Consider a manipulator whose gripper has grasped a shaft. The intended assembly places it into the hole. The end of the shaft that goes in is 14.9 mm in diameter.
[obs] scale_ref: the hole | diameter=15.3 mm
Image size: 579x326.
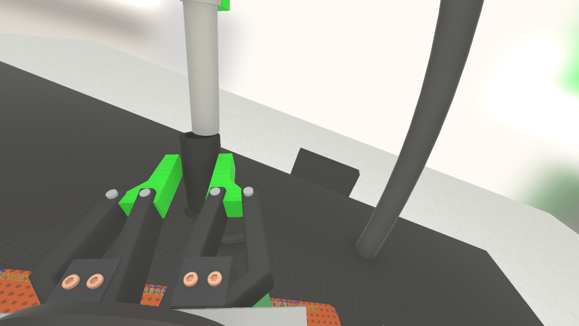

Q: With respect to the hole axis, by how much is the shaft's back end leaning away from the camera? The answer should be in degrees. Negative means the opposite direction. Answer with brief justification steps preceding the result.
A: If it were straight, the shaft would be seen about 77° from end-on
It's seen about 68° from end-on
Its back end leans 77 - 68 = 9° towards the camera, so its tip points away from the camera
So: -9
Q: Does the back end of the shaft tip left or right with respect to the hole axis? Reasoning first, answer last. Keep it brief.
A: Tip at (206, 130)
50 mm back along its center line: (201, 31)
If it were straight, that would be at (198, 31)
The difference has a component of 3.3 px right
At about 2.18 px/mm, that's 3.3 / 2.18 = 1.5 mm
Its back end leans asin(1.5 / 50) = 2° that way, so its tip points left
So: right
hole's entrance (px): (199, 134)
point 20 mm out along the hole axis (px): (196, 97)
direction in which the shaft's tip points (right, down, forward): [-0.12, 0.87, 0.47]
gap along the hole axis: 1.4 mm
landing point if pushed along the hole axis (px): (206, 132)
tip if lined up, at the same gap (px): (199, 132)
